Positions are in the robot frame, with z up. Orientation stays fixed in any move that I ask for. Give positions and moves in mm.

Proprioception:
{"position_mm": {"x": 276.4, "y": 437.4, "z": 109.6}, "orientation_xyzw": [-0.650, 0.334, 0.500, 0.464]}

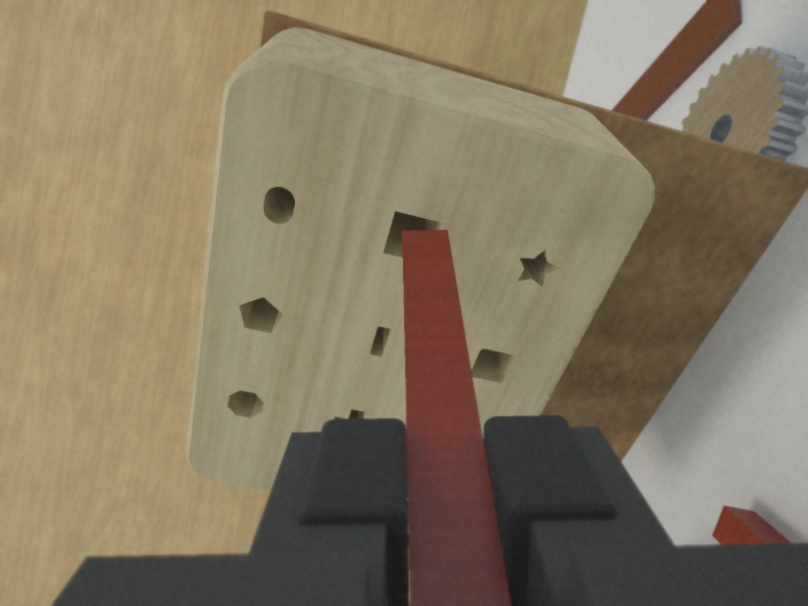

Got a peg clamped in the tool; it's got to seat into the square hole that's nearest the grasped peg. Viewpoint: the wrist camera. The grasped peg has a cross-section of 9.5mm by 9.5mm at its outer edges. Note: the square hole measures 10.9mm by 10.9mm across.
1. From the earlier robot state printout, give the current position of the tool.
{"x": 276.4, "y": 437.4, "z": 109.6}
